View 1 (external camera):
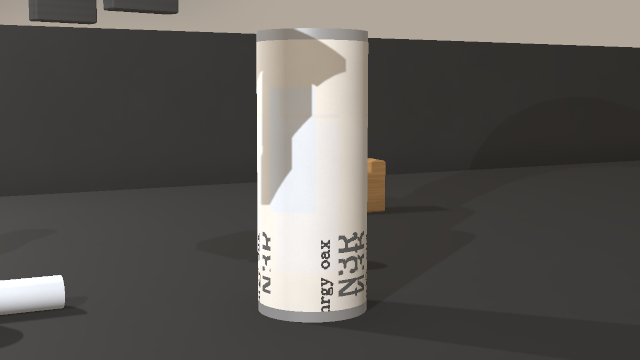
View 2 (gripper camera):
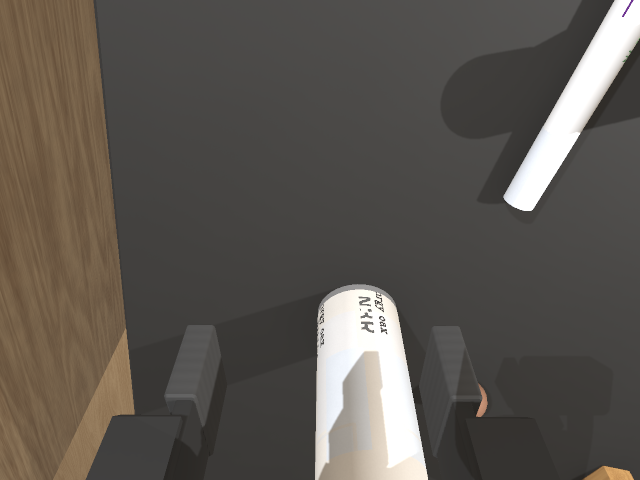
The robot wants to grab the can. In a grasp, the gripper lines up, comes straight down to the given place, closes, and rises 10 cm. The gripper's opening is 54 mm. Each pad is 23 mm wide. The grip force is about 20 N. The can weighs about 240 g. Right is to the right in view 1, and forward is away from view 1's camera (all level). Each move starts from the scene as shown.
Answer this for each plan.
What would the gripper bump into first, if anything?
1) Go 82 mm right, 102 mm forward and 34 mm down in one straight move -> The can
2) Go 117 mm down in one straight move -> Nothing
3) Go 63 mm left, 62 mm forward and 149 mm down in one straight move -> The marker
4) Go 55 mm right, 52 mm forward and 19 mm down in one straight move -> Nothing
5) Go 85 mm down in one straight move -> Nothing
